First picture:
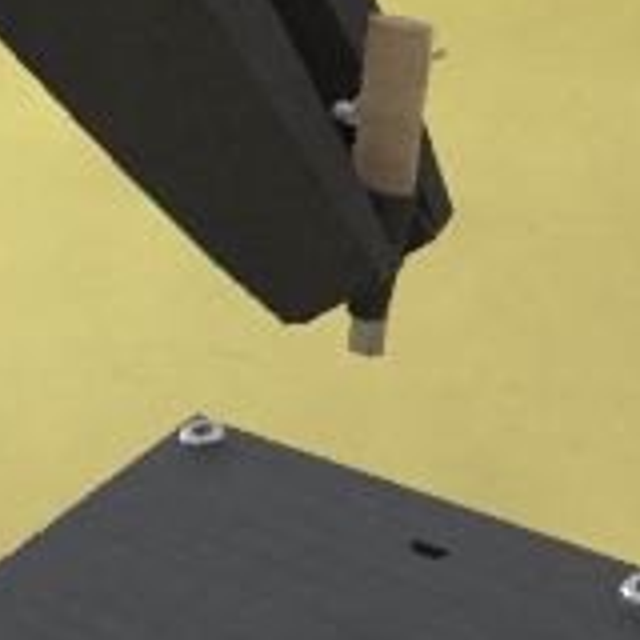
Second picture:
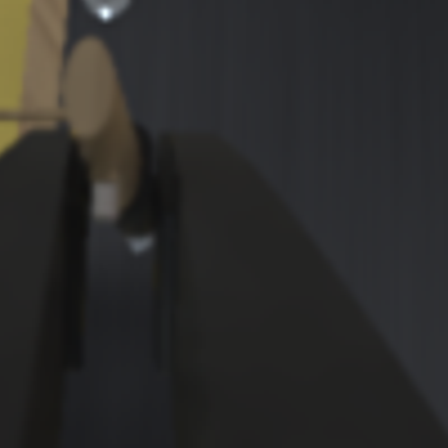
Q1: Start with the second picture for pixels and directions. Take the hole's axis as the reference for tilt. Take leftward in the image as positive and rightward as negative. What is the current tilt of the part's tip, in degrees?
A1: -7°
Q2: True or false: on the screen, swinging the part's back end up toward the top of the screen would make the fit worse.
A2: True
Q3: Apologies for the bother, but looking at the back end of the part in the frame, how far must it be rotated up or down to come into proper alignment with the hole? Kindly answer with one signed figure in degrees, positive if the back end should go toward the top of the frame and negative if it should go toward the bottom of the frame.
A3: -5°
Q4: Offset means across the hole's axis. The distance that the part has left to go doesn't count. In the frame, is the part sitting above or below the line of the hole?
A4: Below
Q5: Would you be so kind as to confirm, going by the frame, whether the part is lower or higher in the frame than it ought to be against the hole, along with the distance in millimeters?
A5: Lower, 8.7 mm
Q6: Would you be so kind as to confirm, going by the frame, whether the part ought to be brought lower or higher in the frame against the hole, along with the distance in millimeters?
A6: Higher, 8.7 mm
